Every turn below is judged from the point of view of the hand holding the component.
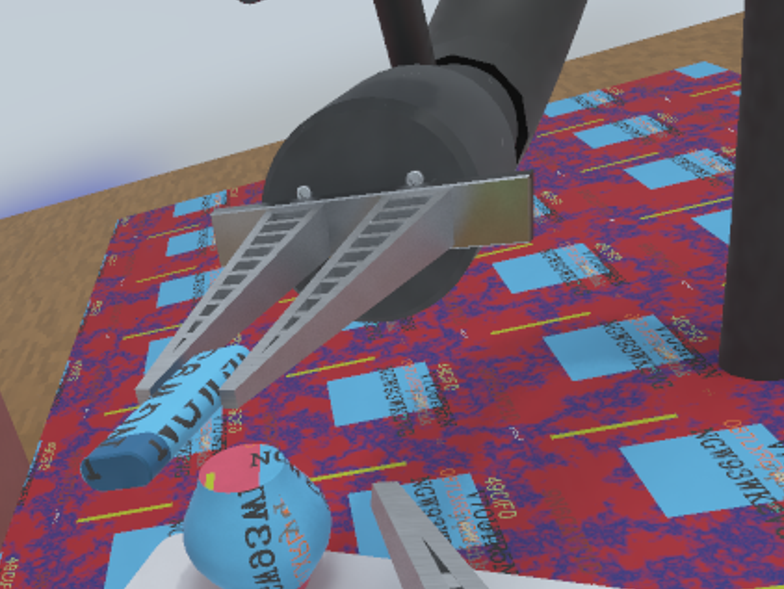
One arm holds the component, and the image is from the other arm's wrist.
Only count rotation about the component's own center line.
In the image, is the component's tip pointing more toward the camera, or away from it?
toward

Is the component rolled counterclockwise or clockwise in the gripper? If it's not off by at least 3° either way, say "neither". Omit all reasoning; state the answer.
clockwise
